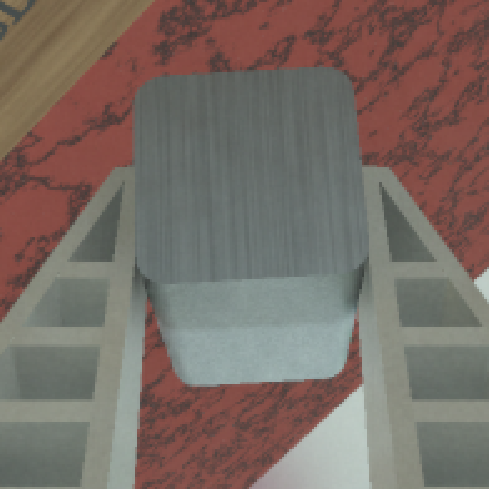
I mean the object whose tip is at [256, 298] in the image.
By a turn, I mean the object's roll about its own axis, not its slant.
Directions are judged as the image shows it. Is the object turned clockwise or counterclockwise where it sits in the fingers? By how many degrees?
Counterclockwise, 3 degrees

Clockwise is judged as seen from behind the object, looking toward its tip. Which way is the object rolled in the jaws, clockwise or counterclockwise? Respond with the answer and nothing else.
Counterclockwise
